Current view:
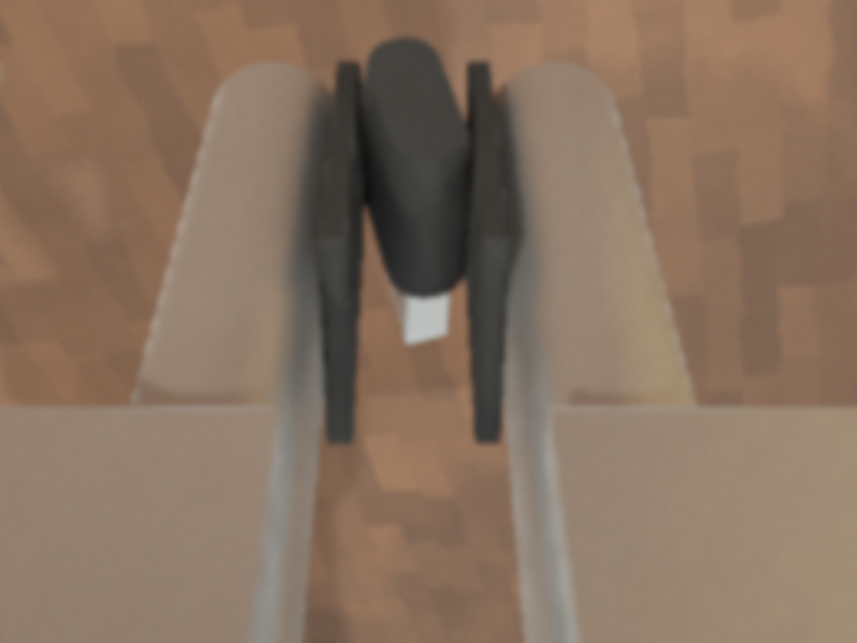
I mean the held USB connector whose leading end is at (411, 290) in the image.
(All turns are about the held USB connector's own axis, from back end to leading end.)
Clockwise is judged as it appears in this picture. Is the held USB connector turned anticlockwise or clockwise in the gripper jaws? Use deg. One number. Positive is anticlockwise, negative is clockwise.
15.6

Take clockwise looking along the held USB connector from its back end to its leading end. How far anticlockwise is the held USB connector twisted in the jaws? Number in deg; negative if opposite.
15.6

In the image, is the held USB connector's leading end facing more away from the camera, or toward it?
Away
